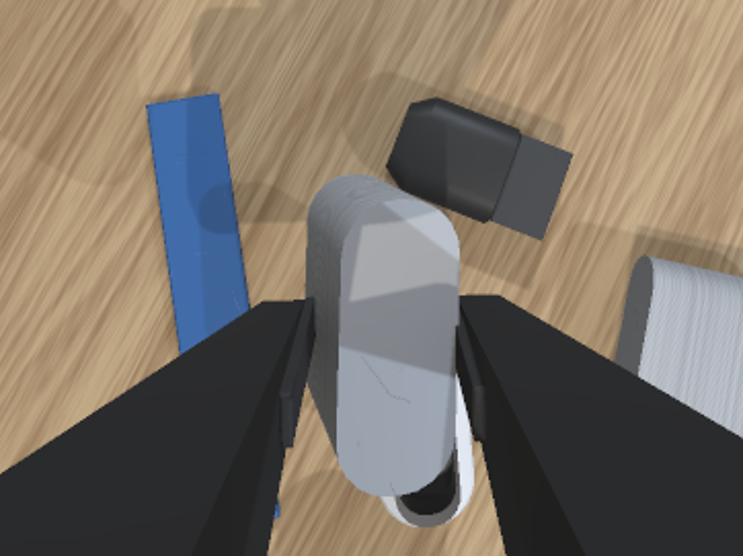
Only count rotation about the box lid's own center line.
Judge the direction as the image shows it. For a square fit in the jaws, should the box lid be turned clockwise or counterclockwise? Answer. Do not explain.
Counterclockwise
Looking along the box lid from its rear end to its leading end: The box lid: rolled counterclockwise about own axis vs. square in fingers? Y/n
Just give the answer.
No
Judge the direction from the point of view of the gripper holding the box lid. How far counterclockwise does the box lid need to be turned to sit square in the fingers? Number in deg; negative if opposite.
+3
